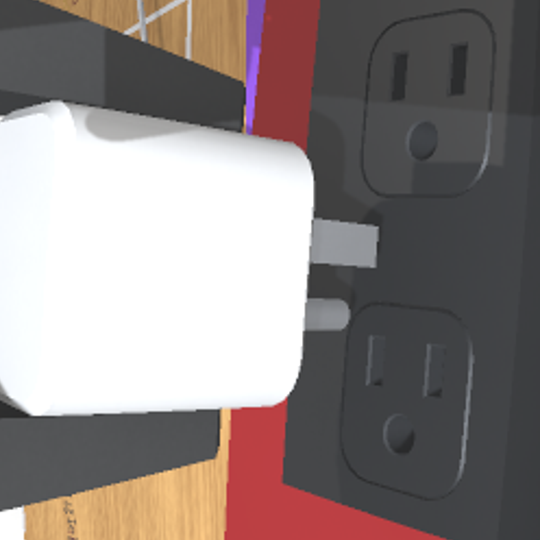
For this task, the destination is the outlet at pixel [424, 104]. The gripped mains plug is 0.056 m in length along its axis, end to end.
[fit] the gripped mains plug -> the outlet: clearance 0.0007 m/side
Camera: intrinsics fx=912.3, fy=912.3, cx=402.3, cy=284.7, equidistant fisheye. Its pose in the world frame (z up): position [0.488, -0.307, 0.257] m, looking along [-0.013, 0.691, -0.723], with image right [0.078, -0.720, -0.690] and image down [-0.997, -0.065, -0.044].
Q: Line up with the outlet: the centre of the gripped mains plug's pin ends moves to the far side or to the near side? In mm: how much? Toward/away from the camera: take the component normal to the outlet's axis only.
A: Near side, 5 mm
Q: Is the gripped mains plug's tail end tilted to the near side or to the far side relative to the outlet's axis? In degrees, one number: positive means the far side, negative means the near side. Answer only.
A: 0
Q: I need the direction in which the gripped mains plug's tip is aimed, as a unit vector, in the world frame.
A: [0.00, 0.00, -1.00]
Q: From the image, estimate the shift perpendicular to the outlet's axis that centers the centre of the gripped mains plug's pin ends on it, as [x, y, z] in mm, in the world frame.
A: [28.3, -8.6, 0.0]
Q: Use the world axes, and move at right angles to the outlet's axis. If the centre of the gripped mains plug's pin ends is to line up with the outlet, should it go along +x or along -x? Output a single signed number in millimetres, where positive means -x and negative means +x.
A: -28
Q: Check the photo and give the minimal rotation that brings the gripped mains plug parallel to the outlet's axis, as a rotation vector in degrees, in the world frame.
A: [0, 0, 0]
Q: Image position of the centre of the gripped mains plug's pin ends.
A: x=344, y=277
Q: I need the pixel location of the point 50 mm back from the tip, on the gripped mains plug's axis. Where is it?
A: x=52, y=258
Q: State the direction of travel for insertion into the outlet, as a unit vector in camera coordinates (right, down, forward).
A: [0.69, 0.04, 0.72]
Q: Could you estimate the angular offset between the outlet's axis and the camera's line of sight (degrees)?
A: 44 deg
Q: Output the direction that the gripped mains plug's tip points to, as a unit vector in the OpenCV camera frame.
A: [0.69, 0.04, 0.72]
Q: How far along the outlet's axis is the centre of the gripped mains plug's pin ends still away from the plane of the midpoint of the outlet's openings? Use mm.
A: 6 mm
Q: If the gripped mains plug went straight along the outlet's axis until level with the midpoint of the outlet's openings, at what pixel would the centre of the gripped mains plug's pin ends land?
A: x=372, y=279
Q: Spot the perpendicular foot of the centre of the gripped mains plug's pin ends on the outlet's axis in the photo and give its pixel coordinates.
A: x=397, y=96
